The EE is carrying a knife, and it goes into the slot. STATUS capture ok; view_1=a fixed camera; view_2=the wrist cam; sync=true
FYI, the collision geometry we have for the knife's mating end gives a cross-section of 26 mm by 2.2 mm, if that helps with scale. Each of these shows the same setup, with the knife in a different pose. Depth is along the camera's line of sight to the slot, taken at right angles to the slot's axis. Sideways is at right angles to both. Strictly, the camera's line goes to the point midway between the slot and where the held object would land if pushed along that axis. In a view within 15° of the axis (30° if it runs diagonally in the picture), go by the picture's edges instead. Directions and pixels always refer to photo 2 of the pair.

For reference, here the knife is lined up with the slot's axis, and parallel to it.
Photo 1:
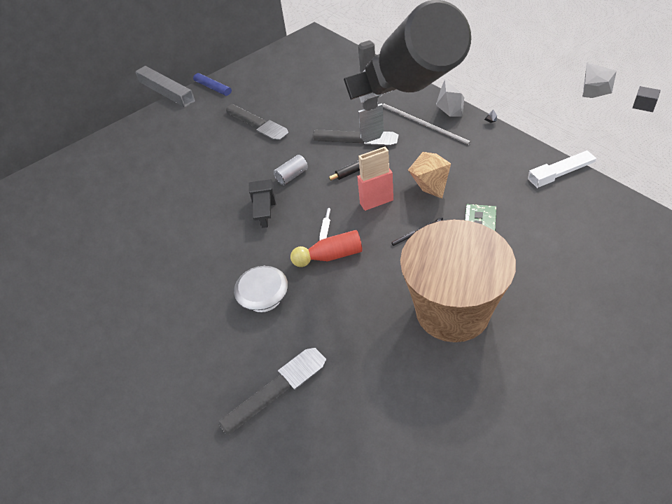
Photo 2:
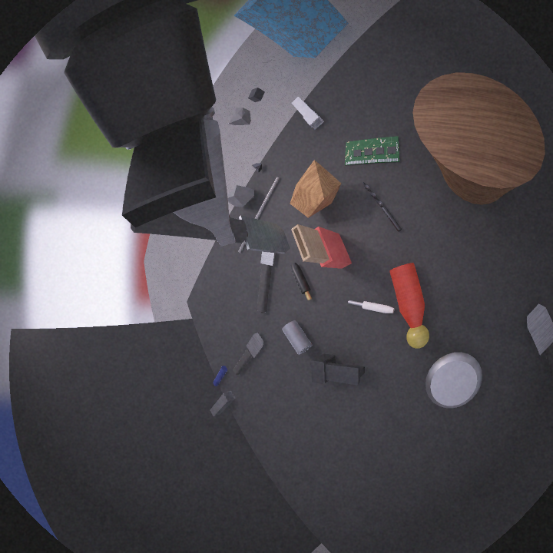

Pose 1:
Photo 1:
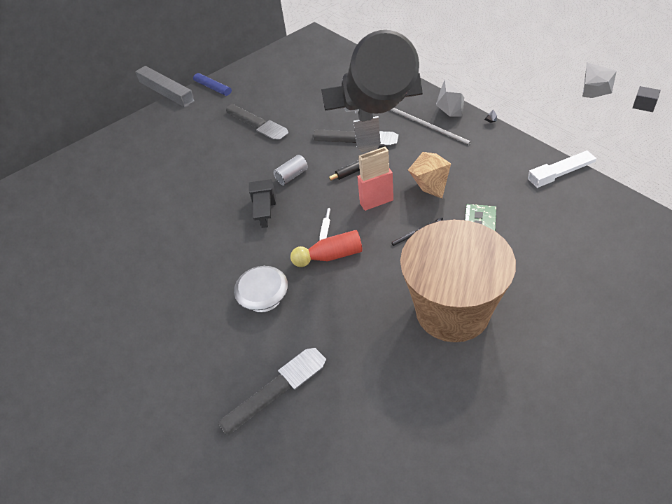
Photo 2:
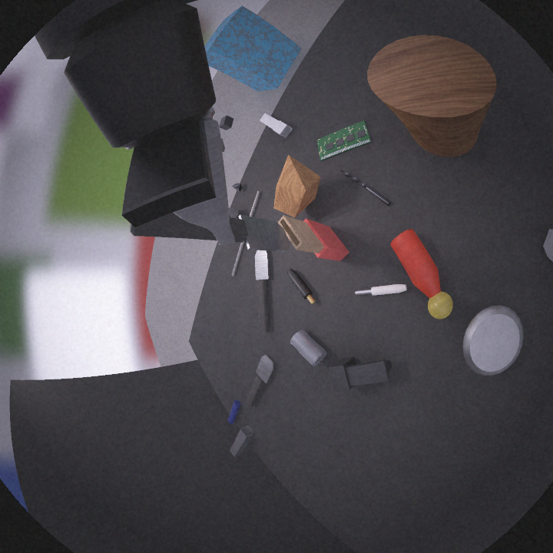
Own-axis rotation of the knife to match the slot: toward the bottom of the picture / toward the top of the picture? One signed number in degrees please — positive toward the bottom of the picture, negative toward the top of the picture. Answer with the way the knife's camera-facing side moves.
-14

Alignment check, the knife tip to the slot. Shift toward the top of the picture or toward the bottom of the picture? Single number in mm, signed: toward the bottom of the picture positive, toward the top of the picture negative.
-4.9
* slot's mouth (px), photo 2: [289, 231]
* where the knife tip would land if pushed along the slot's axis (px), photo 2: [288, 237]
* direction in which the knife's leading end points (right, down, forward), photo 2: [0.70, -0.03, 0.71]

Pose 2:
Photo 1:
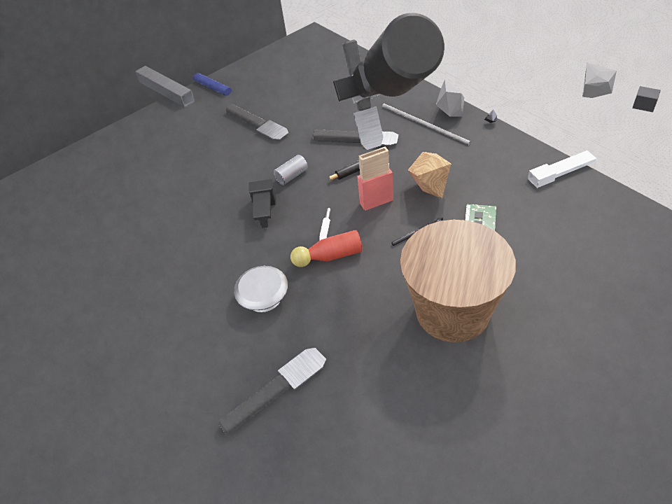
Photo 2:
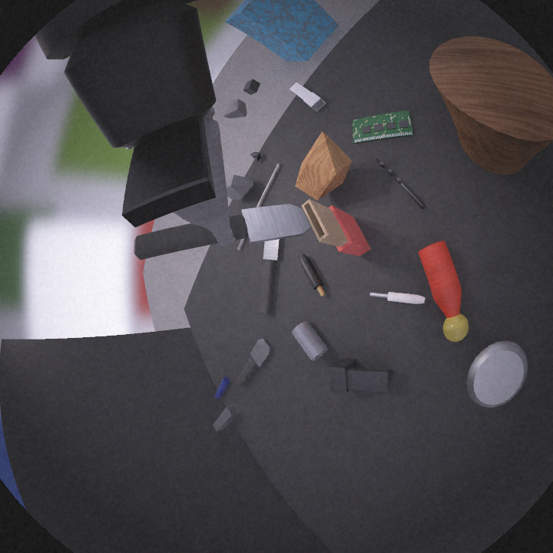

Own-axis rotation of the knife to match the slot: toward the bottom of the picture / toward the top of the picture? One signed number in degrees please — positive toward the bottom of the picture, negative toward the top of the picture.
1

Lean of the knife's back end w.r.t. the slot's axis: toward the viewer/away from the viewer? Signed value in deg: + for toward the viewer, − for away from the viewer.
-23

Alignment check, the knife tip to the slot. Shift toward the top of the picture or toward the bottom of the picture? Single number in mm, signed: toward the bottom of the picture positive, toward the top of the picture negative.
-1.0

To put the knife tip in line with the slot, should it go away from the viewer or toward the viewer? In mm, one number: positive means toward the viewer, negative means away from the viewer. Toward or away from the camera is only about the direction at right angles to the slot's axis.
3.1
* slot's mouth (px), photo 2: [314, 219]
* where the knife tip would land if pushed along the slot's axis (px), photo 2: [310, 219]
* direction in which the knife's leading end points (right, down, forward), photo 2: [0.94, -0.20, 0.27]

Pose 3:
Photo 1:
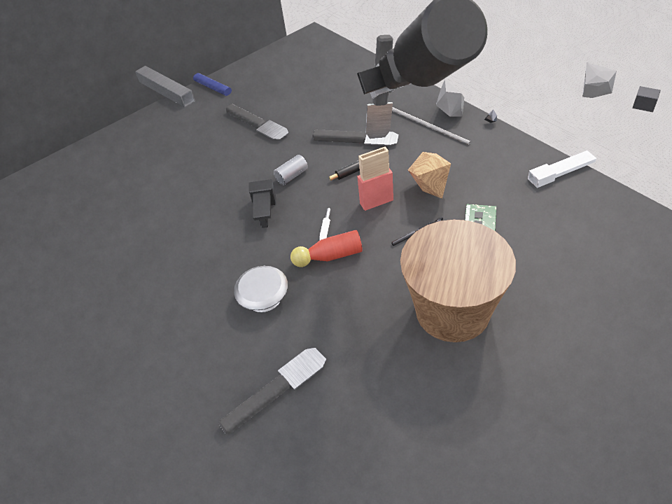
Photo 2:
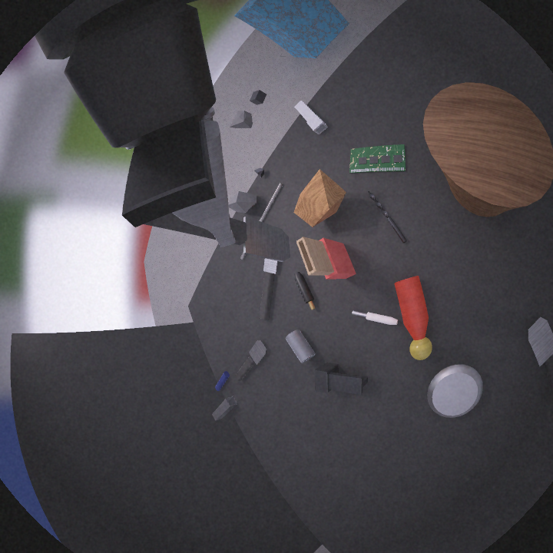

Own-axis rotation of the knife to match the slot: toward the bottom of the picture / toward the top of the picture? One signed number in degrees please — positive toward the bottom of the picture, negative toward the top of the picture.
-12

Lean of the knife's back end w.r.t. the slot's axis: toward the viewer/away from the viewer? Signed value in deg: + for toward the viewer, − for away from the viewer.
-4

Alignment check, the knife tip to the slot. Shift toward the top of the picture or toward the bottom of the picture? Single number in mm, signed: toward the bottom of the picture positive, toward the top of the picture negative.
4.8

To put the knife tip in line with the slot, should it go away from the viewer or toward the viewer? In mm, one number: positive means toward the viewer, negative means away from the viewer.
2.1
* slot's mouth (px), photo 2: [305, 255]
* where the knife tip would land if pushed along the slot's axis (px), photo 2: [304, 249]
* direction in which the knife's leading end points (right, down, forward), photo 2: [0.73, 0.11, 0.67]

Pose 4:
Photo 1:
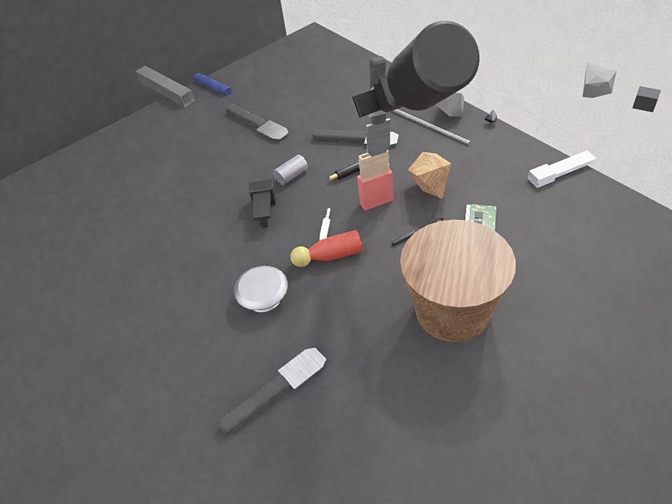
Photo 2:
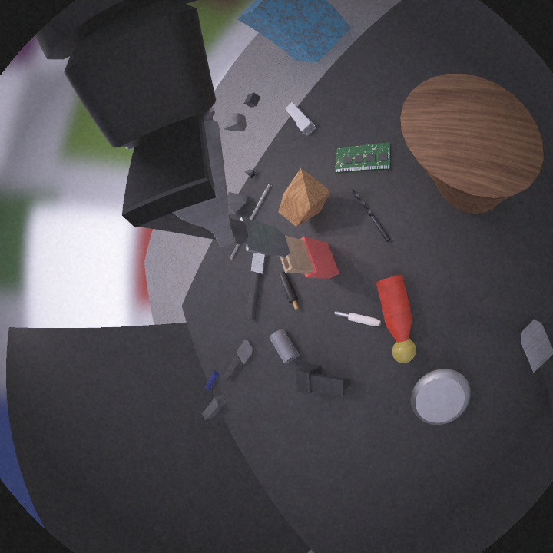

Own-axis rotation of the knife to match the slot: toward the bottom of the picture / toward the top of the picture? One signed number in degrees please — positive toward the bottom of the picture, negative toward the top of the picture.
0

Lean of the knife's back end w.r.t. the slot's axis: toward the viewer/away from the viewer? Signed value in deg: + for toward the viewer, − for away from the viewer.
-1

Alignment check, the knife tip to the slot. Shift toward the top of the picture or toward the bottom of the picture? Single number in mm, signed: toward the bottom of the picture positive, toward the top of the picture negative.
7.8

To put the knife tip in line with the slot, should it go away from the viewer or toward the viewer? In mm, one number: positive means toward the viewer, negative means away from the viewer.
-9.1
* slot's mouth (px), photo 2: [282, 253]
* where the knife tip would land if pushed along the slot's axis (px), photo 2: [292, 245]
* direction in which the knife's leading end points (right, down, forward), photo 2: [0.70, 0.06, 0.71]
